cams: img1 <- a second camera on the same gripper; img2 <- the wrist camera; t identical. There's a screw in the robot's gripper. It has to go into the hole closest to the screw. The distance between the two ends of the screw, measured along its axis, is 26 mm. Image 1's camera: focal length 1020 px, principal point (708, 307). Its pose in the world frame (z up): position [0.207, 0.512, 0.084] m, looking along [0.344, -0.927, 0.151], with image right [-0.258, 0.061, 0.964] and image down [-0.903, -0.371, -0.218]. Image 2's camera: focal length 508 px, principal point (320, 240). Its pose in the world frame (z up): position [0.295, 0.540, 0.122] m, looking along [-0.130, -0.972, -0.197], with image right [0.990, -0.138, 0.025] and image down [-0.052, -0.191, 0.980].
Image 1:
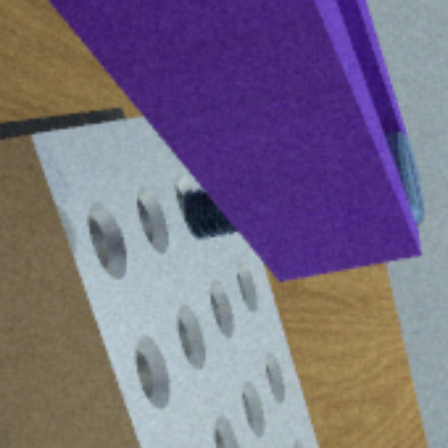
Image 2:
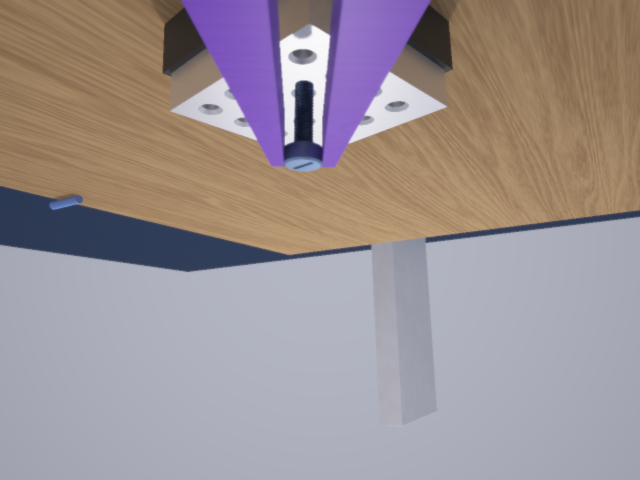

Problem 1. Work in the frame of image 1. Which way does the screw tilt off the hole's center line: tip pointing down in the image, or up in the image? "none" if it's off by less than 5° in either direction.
none
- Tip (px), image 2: (304, 84)
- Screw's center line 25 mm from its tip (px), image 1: (408, 179)
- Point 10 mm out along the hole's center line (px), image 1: (198, 222)
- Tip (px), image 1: (191, 215)
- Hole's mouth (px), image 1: (108, 240)
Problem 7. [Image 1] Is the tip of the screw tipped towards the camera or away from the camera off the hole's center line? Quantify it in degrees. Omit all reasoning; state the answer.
Away, 1.2°
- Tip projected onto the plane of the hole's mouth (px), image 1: (103, 232)
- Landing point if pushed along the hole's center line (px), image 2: (303, 54)
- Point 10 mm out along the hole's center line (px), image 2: (303, 87)
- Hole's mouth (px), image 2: (302, 56)
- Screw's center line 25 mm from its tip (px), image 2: (303, 163)
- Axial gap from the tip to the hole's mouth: 0.0097 m
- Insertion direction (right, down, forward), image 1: [-0.96, 0.22, -0.15]
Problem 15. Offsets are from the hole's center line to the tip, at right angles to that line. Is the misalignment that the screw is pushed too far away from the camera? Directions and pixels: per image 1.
No
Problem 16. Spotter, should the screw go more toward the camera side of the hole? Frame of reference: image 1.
No
